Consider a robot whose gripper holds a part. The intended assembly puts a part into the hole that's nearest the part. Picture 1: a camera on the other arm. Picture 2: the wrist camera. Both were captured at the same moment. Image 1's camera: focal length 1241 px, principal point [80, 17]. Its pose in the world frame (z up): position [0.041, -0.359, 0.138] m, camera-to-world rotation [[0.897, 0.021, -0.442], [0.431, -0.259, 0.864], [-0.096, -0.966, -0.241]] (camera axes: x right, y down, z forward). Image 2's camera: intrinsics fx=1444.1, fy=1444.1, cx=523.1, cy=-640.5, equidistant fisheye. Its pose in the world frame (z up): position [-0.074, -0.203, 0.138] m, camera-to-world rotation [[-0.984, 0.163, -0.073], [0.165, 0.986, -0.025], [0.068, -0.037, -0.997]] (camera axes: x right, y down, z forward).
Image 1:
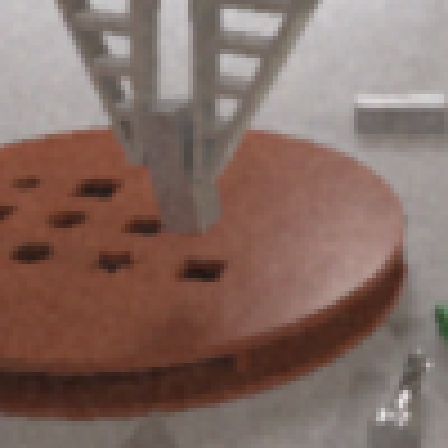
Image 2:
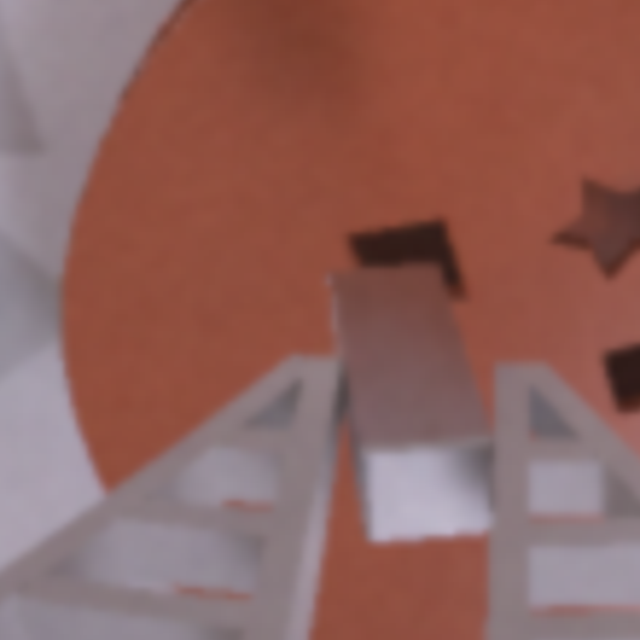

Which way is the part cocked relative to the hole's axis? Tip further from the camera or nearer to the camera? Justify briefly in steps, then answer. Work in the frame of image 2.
If it were straight, the part would be seen about 36° from end-on
It's seen about 32° from end-on
Its rear end leans 36 - 32 = 4° nearer to the camera, so its tip points further from the camera
So: Further
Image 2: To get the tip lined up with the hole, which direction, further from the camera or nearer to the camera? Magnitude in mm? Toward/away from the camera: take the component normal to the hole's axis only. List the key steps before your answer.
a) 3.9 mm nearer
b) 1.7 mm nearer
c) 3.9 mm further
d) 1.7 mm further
Image 2: tip at [385, 308], hole at [406, 267]
Image 1: tip at [194, 225], hole at [200, 269]
Let g be the gap along the axis, d the offset away from image 2's camera, and s the offset to the right in image 2
s ≈ -1.9 mm
In image 2 it looks 3.9 mm out along the axis: 0.56 g + 0.83 d + 0.01 s = 3.9
In image 1 it looks 9.6 mm out along the axis: 0.9 g + 0.36 d + 0.25 s = 9.6
Solving: g = 12.7 mm, d = -3.9 mm
So: c
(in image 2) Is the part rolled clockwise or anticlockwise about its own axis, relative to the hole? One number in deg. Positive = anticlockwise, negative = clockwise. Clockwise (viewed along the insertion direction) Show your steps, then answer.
Across its tip, its midline runs from [337, 311] to [433, 304]
Matched to the hole, that would run from [338, 319] to [431, 297]
So it's rolled about 12° clockwise
So: -12
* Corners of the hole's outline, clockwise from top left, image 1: [186, 258], [227, 262], [214, 281], [172, 277]
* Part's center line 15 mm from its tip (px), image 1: [178, 162]
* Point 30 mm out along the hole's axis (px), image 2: [406, 459]
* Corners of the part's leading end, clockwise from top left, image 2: [334, 272], [431, 265], [434, 342], [339, 349]
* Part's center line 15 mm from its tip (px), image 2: [406, 397]
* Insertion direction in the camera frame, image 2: [-0.07, 0.04, 1.00]
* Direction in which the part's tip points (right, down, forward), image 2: [-0.20, 0.11, 0.97]
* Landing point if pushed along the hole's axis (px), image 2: [387, 236]
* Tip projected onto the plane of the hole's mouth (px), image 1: [198, 278]
